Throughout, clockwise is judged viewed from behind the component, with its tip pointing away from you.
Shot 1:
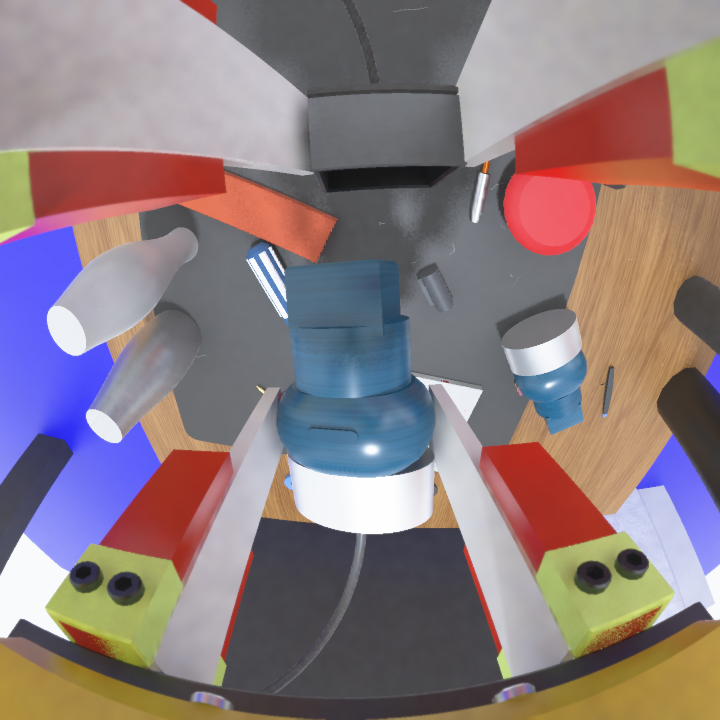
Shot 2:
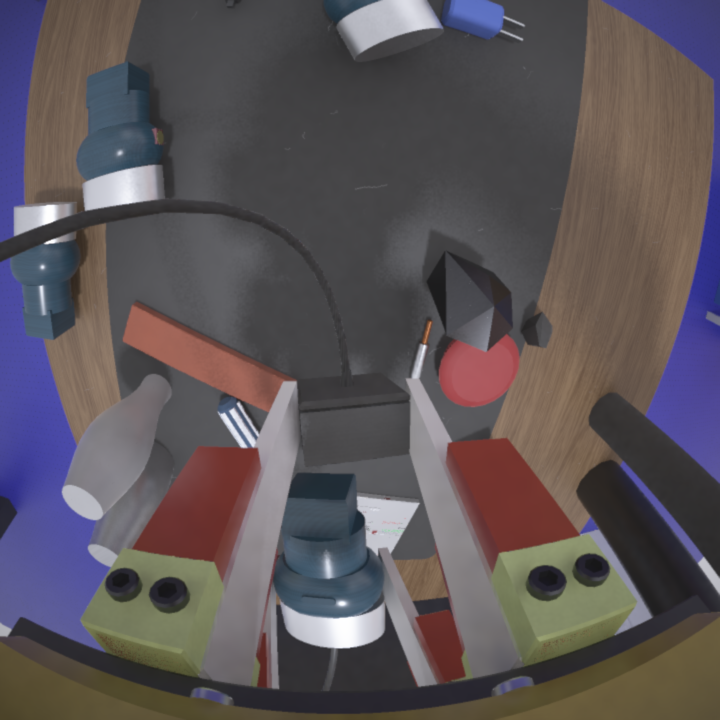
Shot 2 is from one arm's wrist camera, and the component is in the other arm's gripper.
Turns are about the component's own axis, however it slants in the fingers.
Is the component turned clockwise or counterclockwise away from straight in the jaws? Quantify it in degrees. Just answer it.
17° counterclockwise
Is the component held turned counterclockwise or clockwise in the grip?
Counterclockwise
